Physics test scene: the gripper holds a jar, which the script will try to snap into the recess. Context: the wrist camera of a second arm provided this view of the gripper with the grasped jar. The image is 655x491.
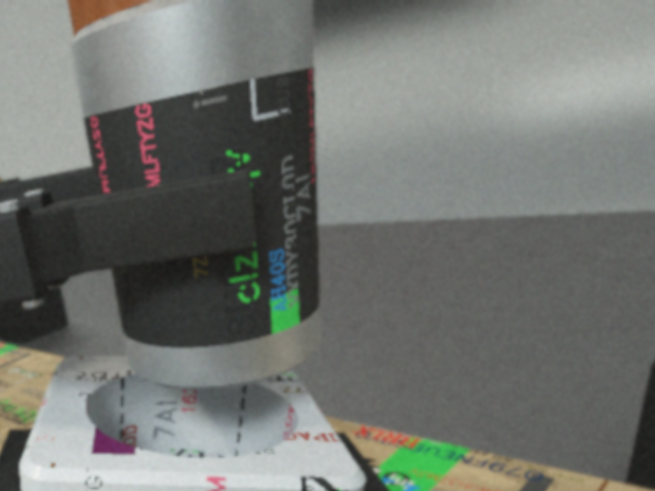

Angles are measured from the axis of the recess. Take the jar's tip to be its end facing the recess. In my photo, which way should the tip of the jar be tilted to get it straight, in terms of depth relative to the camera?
Toward the camera
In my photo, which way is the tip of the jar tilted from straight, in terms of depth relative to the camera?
Away from the camera
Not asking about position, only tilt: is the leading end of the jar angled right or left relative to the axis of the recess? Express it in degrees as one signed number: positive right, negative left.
11
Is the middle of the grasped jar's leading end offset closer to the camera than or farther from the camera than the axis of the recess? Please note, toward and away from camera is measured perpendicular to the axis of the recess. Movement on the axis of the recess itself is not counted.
farther
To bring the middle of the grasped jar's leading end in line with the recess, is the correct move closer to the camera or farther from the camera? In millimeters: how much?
closer, 11.0 mm
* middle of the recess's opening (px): [189, 407]
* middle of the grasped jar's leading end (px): [221, 352]
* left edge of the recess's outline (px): [87, 398]
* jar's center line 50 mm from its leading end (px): [202, 176]
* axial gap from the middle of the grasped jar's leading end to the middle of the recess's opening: 14.1 mm
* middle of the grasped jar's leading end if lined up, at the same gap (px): [193, 362]
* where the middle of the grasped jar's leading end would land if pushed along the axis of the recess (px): [217, 395]
